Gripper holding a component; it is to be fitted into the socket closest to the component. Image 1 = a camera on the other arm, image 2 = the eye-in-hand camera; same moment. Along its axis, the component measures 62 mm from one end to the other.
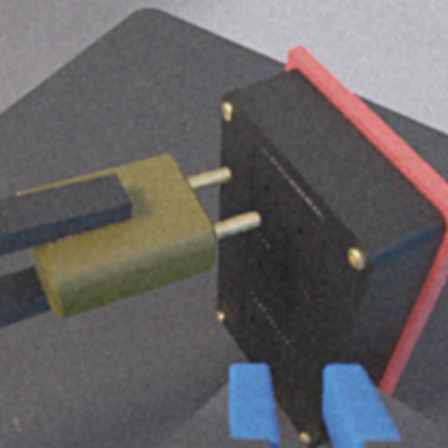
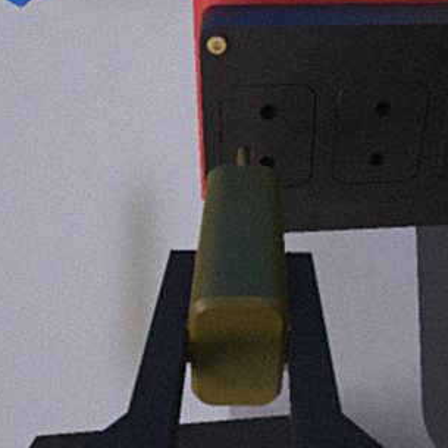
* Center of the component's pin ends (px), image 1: (242, 195)
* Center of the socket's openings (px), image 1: (285, 214)
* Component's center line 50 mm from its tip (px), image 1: (79, 243)
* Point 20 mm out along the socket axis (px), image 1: (229, 239)
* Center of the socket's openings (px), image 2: (267, 138)
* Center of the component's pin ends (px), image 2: (244, 176)
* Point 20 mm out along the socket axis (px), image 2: (274, 171)
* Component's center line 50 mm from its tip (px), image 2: (239, 311)
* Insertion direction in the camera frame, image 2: [-0.10, -0.41, 0.91]
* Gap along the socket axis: 11.6 mm
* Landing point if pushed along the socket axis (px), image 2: (242, 157)
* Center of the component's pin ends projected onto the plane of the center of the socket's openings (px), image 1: (275, 181)
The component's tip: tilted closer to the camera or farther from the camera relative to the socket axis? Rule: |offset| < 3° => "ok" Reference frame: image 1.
ok
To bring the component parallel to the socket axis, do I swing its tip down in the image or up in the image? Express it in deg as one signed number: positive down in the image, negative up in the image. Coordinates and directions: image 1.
-6.2
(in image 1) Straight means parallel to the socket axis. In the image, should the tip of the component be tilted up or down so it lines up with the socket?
up
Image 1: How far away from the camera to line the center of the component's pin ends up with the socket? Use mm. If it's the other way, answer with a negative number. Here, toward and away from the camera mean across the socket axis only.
2.9
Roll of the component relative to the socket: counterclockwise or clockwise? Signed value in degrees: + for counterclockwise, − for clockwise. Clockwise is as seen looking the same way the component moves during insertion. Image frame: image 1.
-1.7
